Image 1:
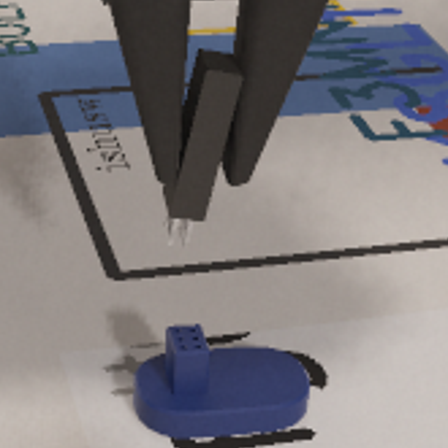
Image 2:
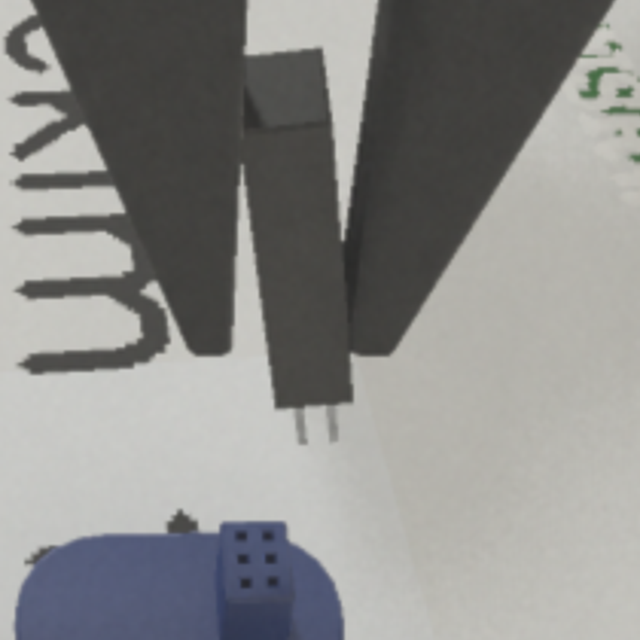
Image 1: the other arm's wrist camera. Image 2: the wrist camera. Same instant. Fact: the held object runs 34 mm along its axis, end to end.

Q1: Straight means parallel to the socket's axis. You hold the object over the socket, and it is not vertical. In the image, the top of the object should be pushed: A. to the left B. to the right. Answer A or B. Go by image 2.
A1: B

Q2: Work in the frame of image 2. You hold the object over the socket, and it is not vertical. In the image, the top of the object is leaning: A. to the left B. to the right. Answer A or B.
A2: A

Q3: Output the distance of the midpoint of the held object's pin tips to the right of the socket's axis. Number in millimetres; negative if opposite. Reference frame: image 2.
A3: 3.2

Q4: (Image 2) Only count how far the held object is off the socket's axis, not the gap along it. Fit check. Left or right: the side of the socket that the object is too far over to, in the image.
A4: Right

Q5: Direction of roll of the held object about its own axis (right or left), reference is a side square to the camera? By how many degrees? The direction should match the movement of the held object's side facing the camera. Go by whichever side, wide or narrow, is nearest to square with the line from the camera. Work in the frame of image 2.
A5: 0 deg

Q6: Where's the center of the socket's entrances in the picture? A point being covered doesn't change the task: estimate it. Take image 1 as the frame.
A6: (188, 338)

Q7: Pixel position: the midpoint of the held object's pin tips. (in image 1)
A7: (175, 237)

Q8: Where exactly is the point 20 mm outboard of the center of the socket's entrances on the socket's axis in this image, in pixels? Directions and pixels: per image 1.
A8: (193, 242)

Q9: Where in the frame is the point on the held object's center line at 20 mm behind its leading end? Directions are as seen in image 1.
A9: (201, 135)

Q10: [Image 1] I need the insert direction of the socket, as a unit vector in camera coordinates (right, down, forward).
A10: [-0.08, 0.88, 0.46]

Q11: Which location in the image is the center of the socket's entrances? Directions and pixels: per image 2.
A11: (257, 558)

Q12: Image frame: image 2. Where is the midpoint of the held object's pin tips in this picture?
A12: (315, 416)

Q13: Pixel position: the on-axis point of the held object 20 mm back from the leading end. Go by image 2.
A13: (297, 237)

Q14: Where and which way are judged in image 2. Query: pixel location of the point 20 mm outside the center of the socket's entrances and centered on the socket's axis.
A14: (276, 420)

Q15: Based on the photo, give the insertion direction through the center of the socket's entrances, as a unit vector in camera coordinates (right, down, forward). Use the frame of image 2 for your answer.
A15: [-0.04, 0.72, 0.69]

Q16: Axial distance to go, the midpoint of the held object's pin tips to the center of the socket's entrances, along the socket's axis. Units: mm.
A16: 21.0 mm

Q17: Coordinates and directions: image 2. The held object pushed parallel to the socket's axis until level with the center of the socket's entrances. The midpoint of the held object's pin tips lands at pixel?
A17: (291, 561)

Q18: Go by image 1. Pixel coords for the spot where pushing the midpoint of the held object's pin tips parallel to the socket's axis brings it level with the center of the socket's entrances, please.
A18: (170, 337)

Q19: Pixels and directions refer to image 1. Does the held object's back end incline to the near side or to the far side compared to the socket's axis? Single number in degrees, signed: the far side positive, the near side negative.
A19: 1
